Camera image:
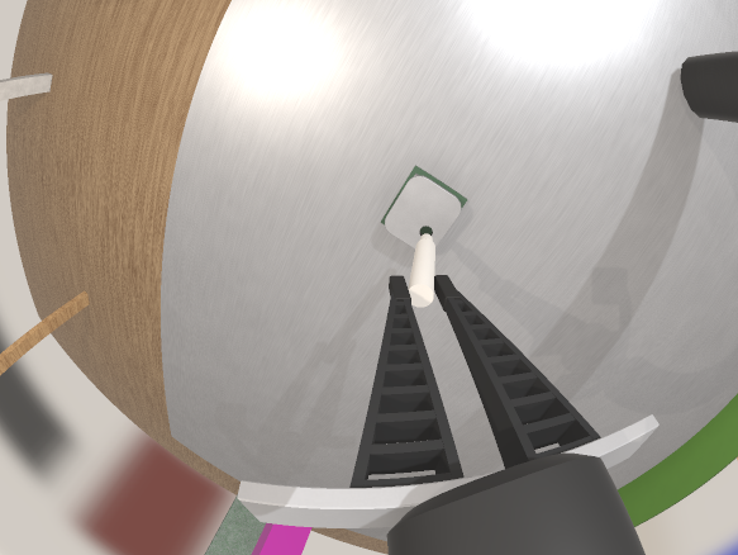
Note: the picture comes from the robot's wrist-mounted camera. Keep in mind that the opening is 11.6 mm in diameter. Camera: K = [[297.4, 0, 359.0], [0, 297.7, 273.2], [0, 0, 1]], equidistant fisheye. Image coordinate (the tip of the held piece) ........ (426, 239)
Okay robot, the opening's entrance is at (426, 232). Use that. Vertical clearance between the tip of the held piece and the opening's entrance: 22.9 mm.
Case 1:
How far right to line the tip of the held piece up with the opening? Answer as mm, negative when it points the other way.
-0.9
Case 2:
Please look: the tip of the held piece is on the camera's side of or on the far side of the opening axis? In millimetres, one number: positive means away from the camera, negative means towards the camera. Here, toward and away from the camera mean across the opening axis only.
-1.4
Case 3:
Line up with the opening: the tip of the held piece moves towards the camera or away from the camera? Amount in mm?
1.4 mm away
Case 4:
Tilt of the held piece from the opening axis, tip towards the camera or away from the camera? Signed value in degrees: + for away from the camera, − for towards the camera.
-1.2
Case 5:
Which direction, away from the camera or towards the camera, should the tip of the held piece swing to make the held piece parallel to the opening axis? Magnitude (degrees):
1.2 deg away
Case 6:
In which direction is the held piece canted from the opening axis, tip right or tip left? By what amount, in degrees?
0.0 deg
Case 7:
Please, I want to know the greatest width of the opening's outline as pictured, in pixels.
13
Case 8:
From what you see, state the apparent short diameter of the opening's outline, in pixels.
12
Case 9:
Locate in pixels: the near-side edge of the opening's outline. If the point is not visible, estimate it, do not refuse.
(426, 225)
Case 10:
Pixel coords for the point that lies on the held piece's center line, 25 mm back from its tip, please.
(425, 251)
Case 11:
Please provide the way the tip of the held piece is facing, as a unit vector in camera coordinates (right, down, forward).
[0.24, -0.46, 0.86]
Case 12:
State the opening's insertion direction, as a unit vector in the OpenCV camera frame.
[0.24, -0.44, 0.87]
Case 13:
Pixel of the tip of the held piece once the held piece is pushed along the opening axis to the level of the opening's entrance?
(427, 230)
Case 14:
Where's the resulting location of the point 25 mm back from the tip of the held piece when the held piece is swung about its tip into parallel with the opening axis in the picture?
(425, 251)
